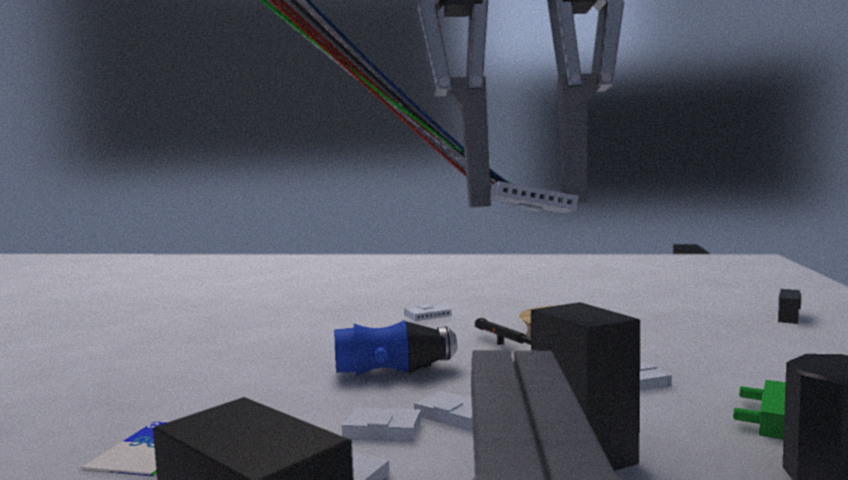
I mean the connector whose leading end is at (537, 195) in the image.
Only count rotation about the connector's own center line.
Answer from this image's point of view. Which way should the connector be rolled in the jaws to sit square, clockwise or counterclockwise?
Counterclockwise
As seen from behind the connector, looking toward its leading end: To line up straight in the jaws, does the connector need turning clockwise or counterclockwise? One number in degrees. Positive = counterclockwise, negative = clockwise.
-12
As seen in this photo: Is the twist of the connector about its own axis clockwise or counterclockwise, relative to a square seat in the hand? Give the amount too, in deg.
Clockwise, 12 degrees
